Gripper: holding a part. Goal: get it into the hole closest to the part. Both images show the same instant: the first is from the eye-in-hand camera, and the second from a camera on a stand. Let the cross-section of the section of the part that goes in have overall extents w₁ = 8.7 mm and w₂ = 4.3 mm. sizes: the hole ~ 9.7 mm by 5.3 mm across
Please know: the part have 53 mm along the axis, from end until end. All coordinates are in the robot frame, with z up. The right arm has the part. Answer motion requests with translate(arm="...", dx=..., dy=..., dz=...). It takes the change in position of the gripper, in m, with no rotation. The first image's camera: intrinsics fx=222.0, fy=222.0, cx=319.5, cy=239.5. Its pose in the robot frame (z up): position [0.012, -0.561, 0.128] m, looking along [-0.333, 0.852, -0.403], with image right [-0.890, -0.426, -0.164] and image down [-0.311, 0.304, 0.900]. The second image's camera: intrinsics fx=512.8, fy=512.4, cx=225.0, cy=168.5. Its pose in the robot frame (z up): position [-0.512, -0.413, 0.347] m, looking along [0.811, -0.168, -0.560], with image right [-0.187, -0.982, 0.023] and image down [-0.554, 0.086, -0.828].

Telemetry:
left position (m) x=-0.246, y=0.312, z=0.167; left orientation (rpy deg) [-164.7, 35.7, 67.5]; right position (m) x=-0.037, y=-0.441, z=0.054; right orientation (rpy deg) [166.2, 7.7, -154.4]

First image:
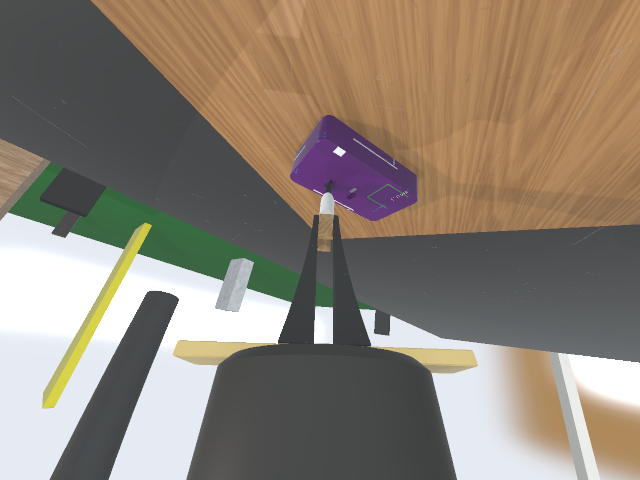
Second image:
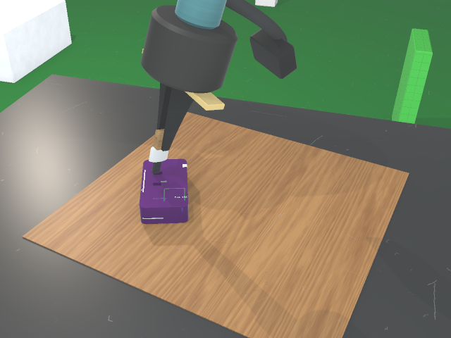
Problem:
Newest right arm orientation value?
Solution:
[166.2, 7.7, -154.4]

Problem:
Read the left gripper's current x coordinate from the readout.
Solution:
-0.246

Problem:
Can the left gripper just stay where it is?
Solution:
translate(arm="left", dx=0.000, dy=0.000, dz=0.000)
